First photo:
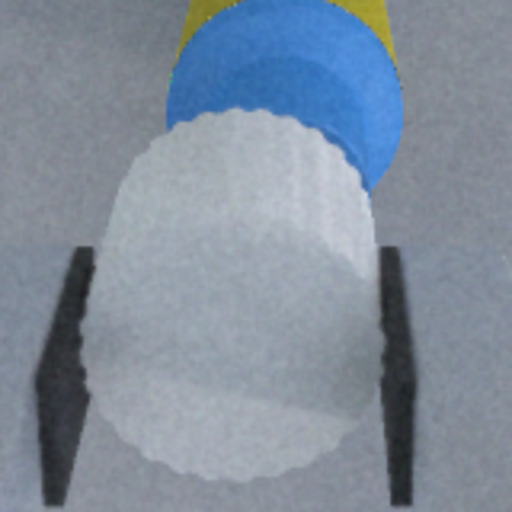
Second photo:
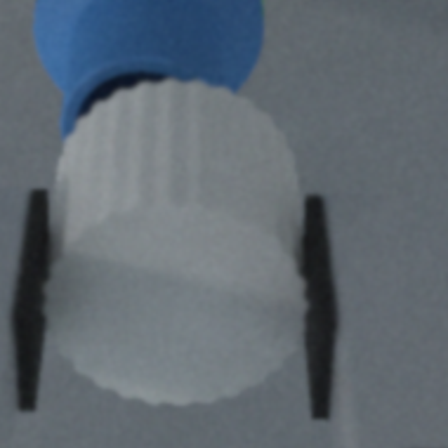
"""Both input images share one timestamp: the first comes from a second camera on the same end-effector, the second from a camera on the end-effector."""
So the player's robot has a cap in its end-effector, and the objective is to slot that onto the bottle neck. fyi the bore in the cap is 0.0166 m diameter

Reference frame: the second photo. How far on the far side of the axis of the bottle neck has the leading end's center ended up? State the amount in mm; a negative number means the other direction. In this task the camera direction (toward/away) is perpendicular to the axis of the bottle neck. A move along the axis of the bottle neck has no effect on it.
0.6
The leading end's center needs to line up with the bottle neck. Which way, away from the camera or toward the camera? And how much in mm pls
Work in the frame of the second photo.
Toward, 0.6 mm
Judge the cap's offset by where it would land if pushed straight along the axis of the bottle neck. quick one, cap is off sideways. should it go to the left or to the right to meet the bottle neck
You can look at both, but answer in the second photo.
to the left
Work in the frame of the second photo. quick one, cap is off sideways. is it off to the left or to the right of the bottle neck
to the right
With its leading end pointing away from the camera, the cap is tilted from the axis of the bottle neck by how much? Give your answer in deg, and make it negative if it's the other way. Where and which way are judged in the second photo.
0
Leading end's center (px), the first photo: [242, 228]
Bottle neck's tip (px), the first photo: [282, 197]
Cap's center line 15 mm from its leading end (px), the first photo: [234, 330]
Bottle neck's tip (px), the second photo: [143, 128]
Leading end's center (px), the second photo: [176, 178]
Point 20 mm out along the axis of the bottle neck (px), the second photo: [137, 267]
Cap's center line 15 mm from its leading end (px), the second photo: [175, 288]
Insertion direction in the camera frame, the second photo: [0.05, -0.51, 0.86]
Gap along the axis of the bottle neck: 6.8 mm
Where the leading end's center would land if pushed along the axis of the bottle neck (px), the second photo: [177, 135]
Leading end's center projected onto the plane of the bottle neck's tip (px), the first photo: [246, 191]
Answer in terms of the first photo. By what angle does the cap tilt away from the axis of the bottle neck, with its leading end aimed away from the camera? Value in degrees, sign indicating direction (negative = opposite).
0
